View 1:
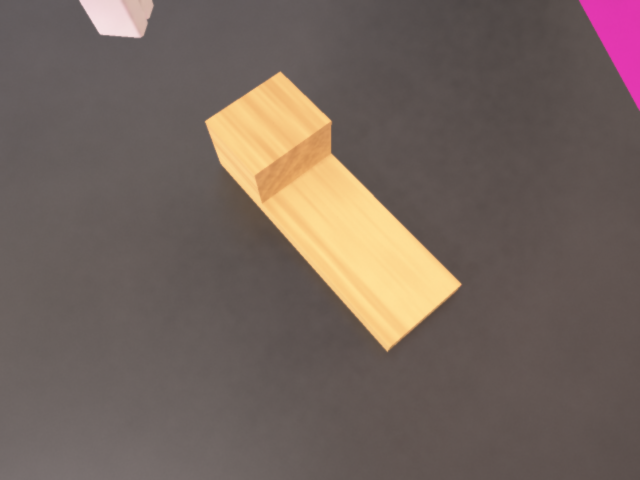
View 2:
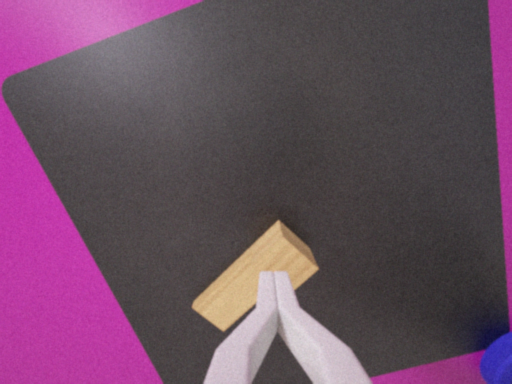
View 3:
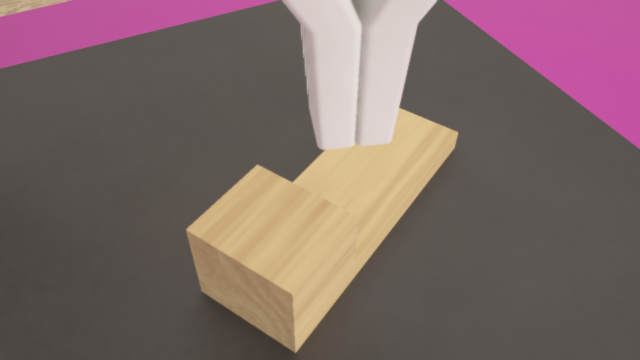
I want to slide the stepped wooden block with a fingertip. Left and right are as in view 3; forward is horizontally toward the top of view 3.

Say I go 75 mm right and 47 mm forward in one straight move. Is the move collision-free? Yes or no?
Yes
